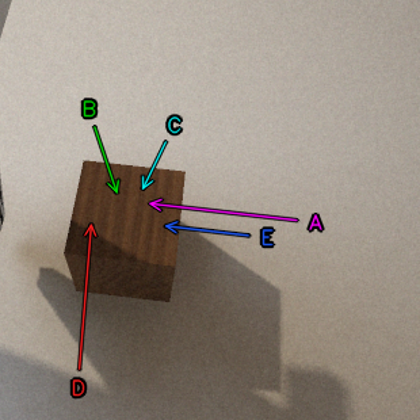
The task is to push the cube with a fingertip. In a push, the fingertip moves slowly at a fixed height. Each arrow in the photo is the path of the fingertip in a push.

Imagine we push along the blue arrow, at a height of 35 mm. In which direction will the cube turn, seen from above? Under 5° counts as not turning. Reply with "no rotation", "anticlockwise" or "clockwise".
no rotation
